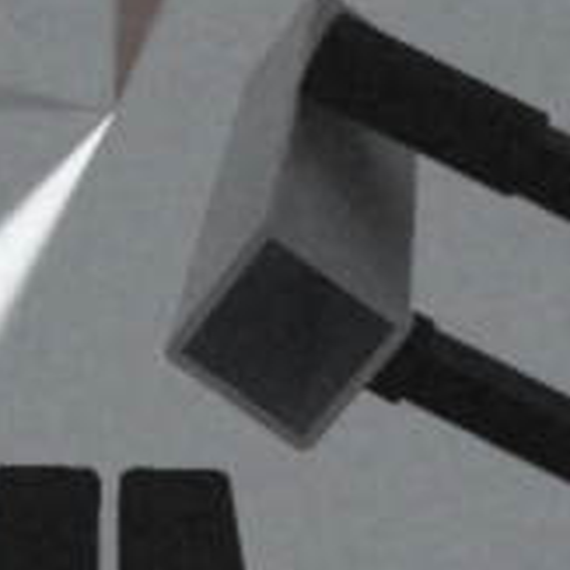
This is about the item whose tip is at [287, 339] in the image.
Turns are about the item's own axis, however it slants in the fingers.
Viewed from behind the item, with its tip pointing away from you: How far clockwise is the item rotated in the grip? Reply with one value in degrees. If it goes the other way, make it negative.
-11.6
